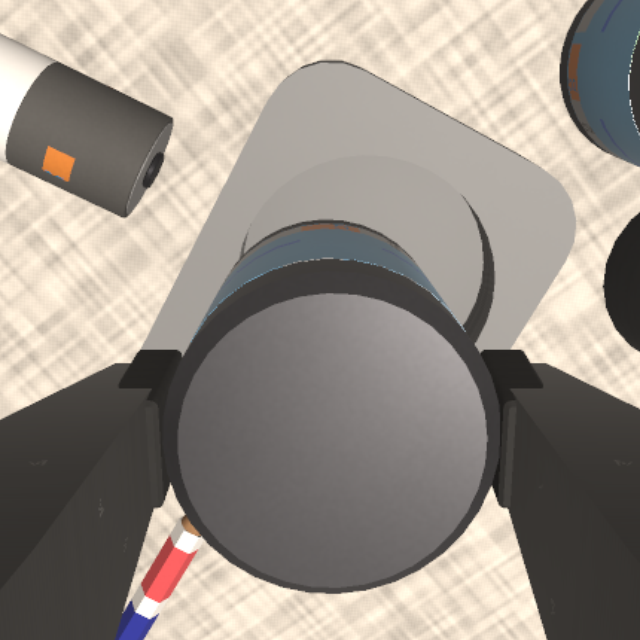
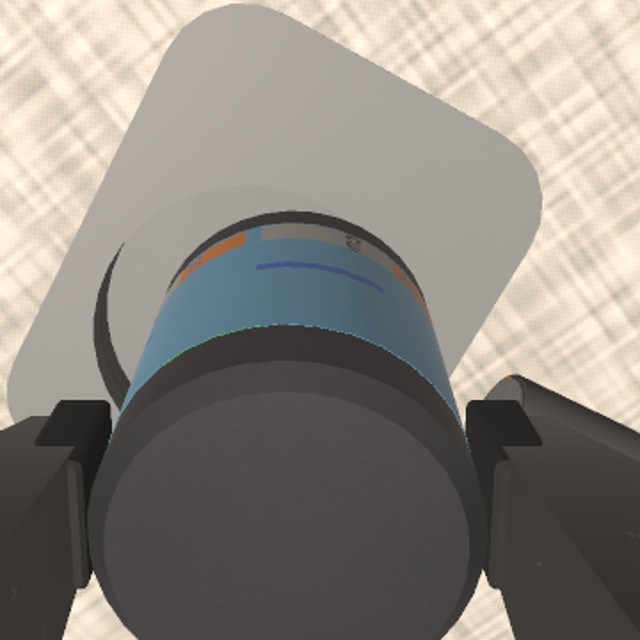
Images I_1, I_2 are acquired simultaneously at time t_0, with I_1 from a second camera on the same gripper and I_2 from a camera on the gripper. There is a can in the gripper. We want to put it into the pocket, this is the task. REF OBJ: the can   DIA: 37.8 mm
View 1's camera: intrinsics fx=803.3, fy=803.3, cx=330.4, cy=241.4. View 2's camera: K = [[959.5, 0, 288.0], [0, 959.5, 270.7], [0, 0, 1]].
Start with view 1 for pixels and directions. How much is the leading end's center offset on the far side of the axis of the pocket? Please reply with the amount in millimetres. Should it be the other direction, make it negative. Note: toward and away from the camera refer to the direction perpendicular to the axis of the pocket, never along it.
3.8

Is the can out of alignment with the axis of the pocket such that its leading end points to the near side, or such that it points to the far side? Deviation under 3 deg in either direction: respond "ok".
far side

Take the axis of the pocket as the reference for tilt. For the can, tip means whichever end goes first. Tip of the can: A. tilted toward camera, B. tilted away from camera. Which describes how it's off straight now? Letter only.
B

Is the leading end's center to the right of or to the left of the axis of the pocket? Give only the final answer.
left
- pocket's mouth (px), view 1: [365, 283]
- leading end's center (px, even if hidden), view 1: [326, 328]
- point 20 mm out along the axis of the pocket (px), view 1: [371, 320]
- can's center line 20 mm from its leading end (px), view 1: [328, 364]
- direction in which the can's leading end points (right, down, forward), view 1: [-0.02, -0.15, 0.99]
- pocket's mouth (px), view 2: [246, 337]
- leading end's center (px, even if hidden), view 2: [294, 335]
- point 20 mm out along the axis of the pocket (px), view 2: [240, 385]
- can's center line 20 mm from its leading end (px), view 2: [291, 403]
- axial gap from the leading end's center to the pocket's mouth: 11.9 mm
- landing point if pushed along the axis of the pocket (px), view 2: [293, 310]
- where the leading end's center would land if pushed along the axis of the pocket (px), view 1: [326, 305]

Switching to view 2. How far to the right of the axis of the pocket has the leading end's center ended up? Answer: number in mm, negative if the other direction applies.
6.9

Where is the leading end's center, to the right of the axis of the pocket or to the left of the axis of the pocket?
right
